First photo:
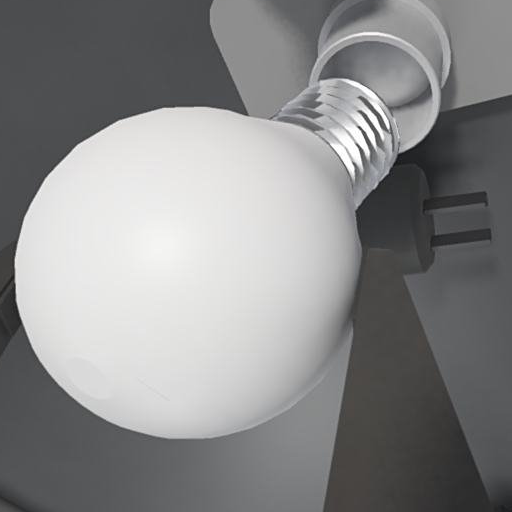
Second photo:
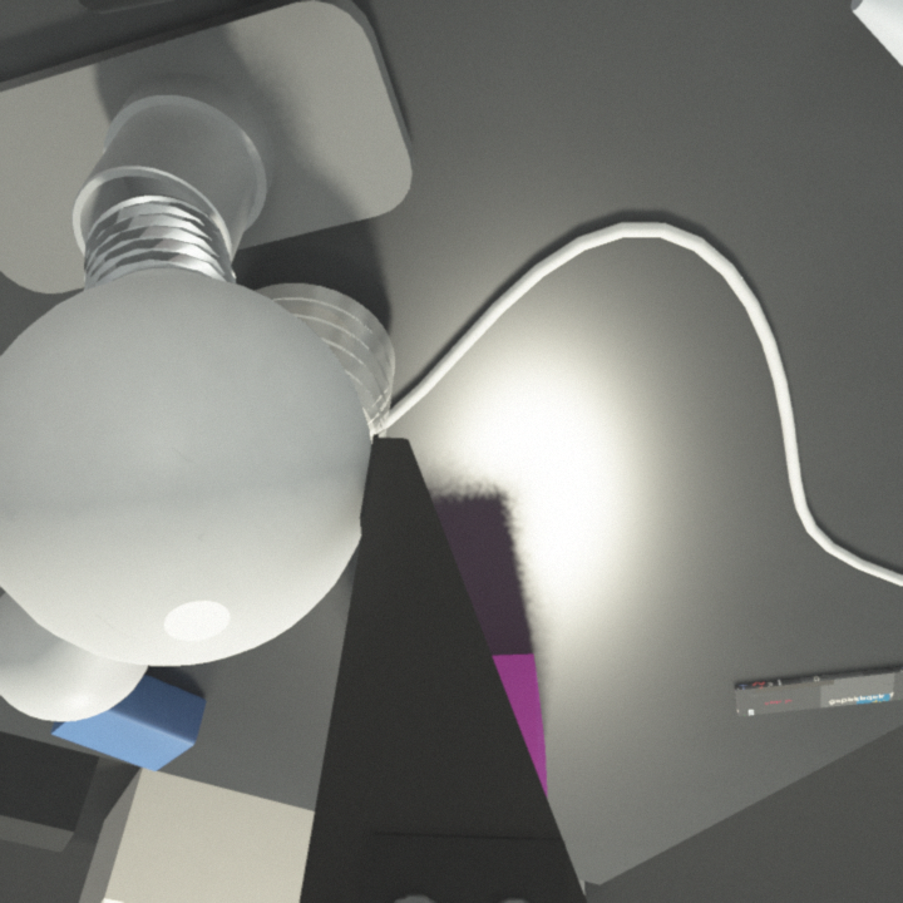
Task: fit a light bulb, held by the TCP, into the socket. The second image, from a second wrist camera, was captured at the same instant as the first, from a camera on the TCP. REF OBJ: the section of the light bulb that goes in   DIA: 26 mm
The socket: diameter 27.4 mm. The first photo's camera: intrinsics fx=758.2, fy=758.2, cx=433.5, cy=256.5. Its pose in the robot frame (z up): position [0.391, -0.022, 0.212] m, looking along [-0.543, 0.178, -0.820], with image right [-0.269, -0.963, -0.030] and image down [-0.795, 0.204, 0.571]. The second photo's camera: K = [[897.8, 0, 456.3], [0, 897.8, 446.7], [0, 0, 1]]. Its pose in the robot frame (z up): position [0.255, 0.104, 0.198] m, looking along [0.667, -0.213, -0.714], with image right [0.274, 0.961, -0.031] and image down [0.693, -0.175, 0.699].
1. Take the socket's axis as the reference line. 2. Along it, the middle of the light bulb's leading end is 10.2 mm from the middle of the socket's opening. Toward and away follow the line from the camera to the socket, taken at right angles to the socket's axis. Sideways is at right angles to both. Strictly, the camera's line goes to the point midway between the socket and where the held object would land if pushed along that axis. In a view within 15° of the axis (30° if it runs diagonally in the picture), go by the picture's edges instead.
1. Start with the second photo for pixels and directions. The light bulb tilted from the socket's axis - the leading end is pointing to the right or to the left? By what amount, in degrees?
Left, 15 deg

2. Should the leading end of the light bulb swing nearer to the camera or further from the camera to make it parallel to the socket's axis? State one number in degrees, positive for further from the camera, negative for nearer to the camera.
-11

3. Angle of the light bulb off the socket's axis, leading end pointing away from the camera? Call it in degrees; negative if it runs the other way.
11

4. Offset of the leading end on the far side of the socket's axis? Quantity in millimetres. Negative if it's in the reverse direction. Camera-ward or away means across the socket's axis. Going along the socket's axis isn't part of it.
-5

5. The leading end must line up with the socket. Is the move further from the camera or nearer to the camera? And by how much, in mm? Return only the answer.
Further, 5 mm
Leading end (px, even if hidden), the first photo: (349, 129)
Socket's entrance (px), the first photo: (374, 98)
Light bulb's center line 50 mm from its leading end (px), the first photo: (227, 246)
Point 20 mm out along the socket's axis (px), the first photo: (365, 135)
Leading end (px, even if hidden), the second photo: (157, 254)
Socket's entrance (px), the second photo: (151, 240)
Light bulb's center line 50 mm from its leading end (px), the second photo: (176, 431)
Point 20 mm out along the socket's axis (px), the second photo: (121, 299)
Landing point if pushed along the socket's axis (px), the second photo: (172, 225)
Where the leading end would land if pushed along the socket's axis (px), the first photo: (355, 111)

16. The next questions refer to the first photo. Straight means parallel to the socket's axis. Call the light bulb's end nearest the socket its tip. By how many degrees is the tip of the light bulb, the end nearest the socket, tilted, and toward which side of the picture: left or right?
18° to the right
